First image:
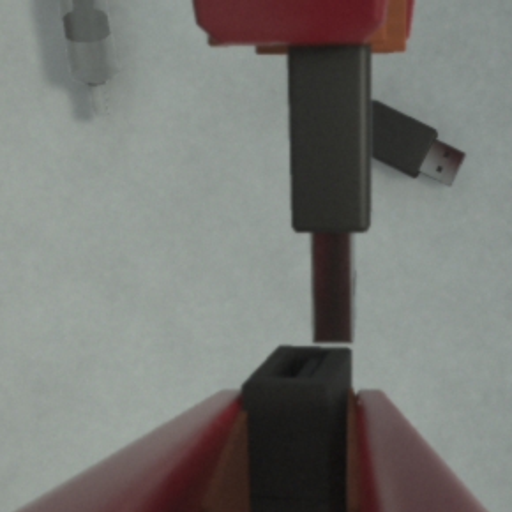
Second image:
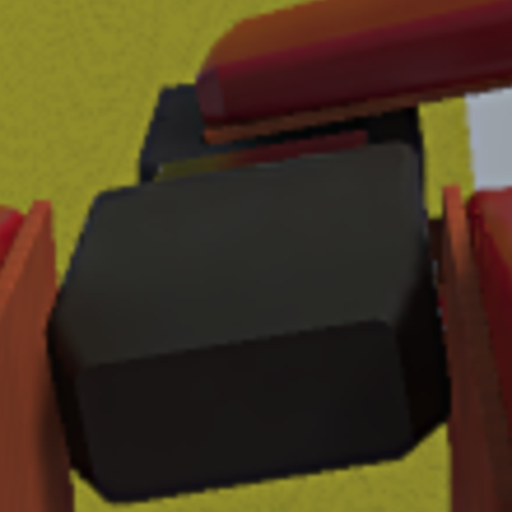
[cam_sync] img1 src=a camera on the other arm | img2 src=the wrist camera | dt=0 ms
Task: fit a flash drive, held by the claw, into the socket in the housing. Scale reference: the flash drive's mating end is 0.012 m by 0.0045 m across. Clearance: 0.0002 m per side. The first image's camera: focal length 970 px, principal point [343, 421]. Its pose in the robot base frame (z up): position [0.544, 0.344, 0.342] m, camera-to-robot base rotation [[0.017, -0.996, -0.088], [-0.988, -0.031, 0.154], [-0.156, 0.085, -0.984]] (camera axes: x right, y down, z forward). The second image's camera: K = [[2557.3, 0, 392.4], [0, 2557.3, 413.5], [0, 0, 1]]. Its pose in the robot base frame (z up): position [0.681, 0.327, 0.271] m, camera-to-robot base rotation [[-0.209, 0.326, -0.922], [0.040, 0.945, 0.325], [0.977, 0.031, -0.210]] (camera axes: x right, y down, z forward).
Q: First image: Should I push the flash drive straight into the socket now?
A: Not yet. Twist the flash drive 7° clockwise, as seen from its tail end. Shift the flash drive 4 mm left. Then slide it straight in.
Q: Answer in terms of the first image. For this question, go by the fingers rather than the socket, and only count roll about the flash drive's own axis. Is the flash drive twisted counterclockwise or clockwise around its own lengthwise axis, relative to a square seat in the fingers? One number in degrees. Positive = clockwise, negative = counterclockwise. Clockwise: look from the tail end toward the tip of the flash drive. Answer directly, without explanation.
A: -7
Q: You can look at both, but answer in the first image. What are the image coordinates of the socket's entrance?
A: [299, 363]
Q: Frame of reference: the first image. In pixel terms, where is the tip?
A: [335, 331]
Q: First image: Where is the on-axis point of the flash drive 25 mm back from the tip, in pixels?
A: [332, 97]
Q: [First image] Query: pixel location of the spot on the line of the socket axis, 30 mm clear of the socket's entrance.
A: [293, 83]
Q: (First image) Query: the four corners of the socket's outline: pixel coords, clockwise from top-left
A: [290, 349], [330, 350], [310, 378], [265, 376]
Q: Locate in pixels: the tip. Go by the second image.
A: [269, 184]
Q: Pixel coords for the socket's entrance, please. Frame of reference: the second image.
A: [284, 236]
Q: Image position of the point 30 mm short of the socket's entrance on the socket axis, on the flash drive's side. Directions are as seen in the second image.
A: [273, 393]
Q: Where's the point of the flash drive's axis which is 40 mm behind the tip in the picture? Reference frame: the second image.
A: [246, 403]
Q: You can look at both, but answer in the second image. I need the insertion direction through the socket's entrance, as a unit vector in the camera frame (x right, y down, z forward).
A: [-0.02, -0.31, 0.95]
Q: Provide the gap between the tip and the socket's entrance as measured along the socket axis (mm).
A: 4 mm
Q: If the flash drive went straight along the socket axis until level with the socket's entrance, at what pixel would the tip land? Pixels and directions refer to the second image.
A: [271, 169]
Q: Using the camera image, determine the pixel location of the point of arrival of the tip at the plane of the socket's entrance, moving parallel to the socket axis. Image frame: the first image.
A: [335, 362]
